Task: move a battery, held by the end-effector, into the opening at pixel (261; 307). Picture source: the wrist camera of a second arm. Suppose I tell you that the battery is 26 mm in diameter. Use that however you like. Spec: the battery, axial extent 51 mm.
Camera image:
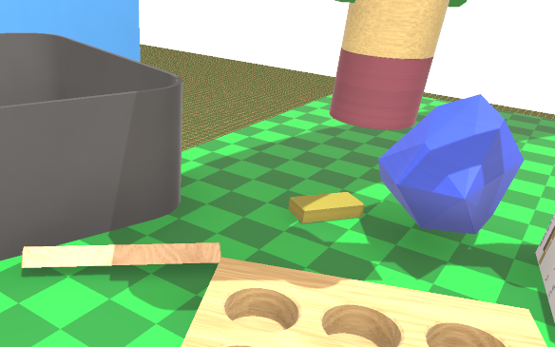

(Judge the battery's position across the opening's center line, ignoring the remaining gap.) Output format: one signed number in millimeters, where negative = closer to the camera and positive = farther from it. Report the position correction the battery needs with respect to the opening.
-24.6
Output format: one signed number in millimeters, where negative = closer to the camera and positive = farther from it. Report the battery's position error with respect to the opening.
24.6
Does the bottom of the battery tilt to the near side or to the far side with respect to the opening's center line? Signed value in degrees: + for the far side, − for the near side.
-0.1
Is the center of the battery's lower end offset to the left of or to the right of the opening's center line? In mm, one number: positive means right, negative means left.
23.6
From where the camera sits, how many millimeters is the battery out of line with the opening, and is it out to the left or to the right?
23.6 mm, to the right
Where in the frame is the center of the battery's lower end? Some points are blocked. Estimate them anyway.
(371, 118)
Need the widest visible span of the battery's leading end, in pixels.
86 px
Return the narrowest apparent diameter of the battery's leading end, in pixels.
20 px
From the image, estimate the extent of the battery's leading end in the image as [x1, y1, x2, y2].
[329, 107, 414, 130]
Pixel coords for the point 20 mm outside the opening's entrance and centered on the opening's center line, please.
(268, 258)
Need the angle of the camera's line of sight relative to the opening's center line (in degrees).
54.2°
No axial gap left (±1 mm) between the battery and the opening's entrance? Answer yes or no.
no
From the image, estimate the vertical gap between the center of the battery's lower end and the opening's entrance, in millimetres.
62.0 mm
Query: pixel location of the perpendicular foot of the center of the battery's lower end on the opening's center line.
(286, 130)
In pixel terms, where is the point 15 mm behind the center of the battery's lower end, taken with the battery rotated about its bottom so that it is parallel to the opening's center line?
(382, 66)
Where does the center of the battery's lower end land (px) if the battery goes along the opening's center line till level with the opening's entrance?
(332, 282)
